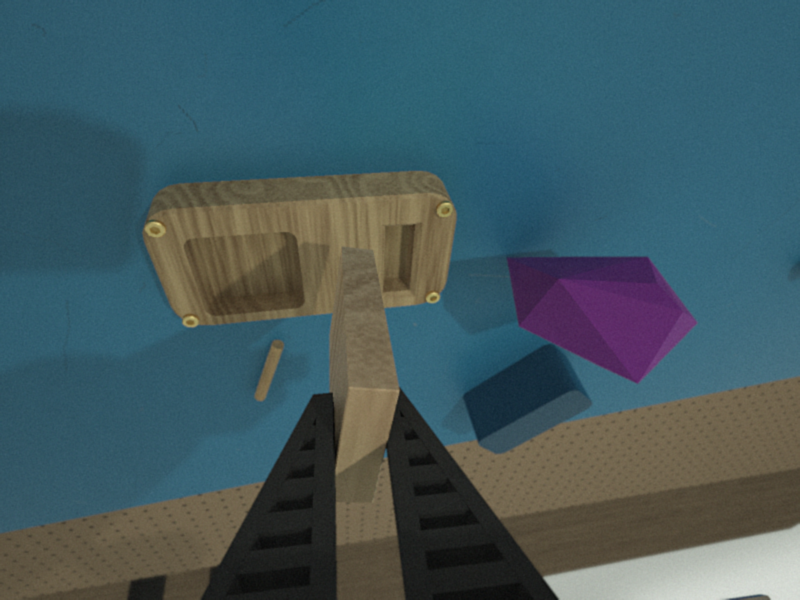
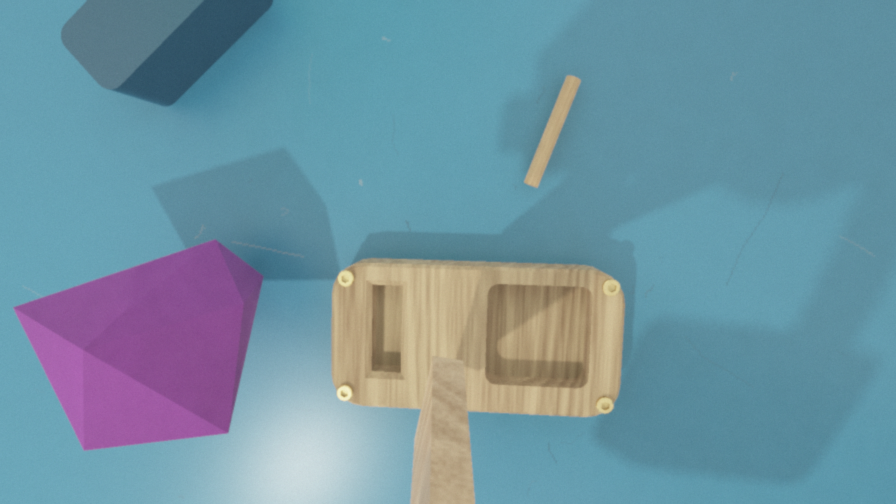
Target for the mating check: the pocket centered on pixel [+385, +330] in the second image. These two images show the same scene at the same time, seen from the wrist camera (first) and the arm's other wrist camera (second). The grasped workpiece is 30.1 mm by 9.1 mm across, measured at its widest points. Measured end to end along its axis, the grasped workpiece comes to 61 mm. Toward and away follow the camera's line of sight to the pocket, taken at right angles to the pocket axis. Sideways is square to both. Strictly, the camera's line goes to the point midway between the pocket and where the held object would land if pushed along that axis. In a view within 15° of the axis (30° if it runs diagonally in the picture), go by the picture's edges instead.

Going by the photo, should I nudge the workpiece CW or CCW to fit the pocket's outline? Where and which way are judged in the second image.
Nudge it 10° CCW.
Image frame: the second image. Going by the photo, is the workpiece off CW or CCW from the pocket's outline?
It's off 10° CW.
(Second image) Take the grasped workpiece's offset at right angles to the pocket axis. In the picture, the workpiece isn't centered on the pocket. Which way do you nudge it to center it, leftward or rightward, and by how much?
Leftward, 24 mm
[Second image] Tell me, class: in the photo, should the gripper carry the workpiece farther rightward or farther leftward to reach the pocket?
It should carry it farther leftward.
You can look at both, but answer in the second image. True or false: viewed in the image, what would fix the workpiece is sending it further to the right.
False
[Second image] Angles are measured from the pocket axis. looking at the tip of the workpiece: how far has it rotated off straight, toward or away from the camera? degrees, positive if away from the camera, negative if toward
-13°
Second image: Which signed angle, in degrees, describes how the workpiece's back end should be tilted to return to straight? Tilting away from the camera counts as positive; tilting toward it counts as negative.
-13°
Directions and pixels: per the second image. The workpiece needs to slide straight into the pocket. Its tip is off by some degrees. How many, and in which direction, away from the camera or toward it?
13 degrees, toward the camera.
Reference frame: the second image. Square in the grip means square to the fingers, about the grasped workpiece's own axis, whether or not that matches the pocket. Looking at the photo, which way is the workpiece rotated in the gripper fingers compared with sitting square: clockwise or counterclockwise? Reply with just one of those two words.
clockwise
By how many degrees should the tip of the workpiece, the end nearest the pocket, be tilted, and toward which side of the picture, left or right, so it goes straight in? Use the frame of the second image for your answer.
8° to the right
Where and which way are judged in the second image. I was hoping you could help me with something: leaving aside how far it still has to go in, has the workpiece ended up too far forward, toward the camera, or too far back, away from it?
back
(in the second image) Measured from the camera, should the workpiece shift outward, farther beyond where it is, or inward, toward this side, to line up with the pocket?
Inward
